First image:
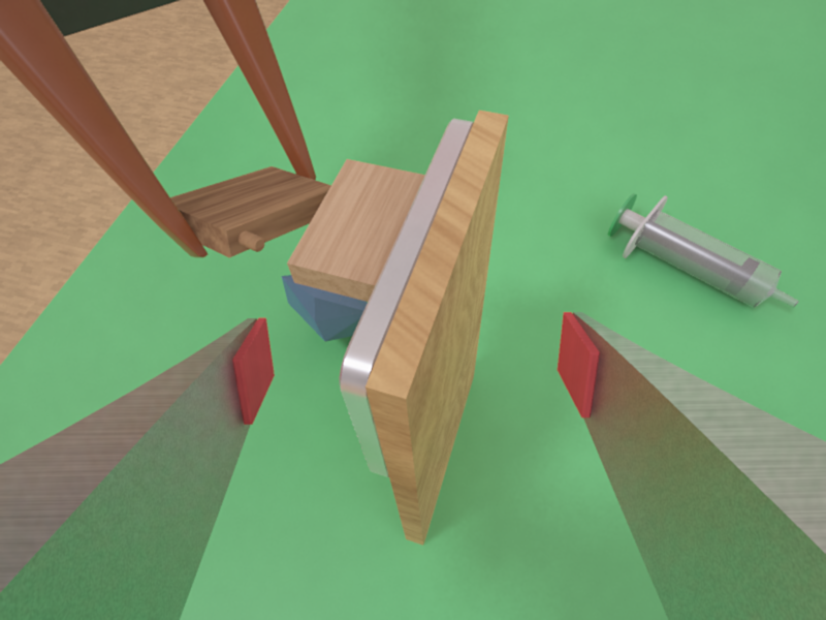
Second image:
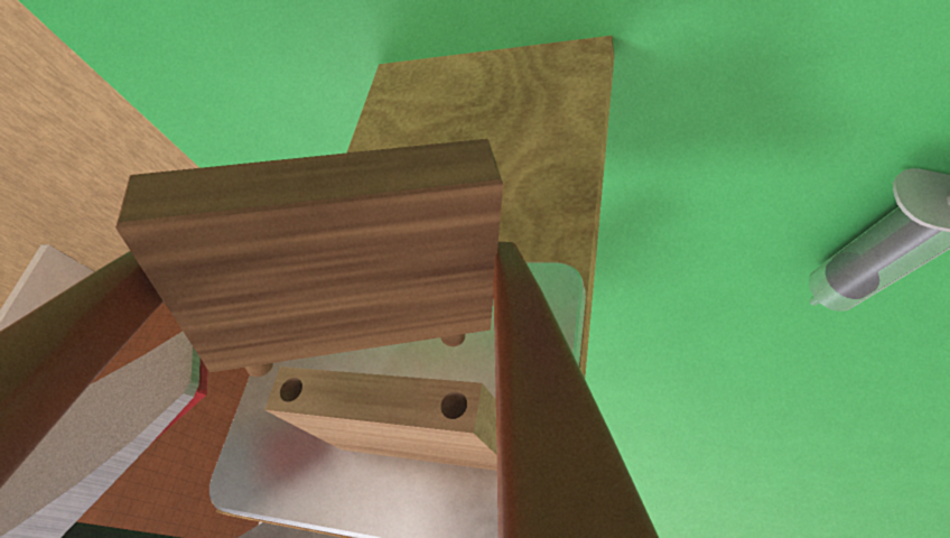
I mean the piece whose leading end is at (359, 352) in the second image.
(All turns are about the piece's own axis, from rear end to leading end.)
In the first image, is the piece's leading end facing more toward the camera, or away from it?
toward
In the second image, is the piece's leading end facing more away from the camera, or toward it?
away
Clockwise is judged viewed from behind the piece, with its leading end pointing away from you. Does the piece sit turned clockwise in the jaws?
no
